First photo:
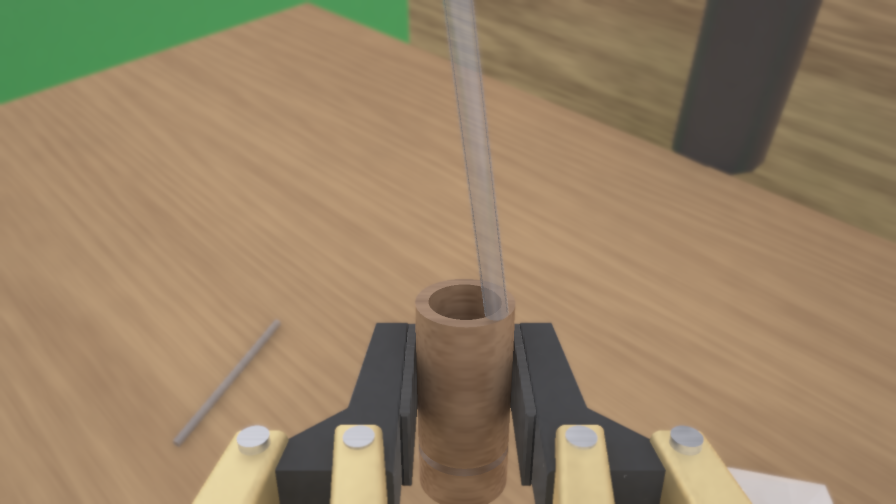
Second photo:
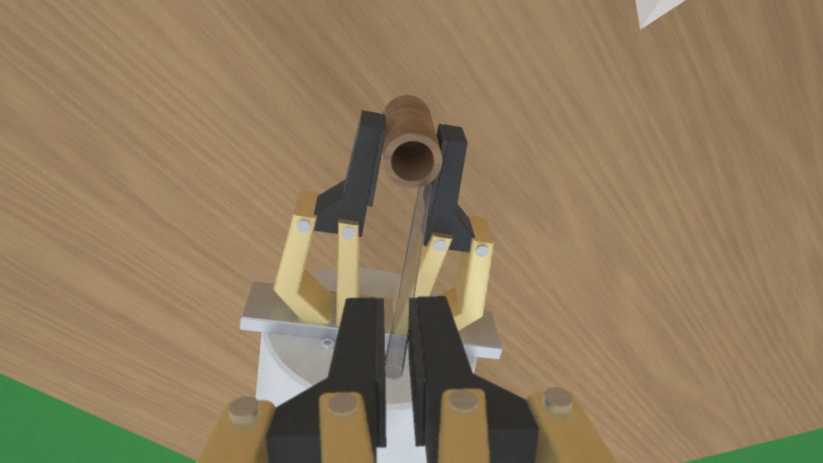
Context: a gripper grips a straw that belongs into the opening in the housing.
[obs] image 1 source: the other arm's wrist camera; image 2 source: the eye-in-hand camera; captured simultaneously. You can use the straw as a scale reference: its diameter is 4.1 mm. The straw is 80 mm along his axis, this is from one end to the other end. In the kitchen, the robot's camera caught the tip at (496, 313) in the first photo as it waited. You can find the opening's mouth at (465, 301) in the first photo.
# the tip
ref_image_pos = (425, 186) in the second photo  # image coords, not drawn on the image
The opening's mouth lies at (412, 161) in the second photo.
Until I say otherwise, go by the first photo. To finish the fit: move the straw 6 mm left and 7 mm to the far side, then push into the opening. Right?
No. Tilt the straw's rear end 7.6° right and 5.5° to the far side, pivoting on its tip. Then make that move, and guide it straight in.
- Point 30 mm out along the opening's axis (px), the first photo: (467, 139)
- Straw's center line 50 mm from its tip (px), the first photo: (459, 9)
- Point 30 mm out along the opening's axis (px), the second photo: (418, 204)
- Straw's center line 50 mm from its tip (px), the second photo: (408, 282)
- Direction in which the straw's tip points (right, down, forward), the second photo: [0.10, -0.53, 0.84]
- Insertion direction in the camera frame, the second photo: [-0.05, -0.48, 0.88]
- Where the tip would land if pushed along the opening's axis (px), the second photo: (424, 184)
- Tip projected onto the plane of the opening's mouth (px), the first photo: (496, 320)
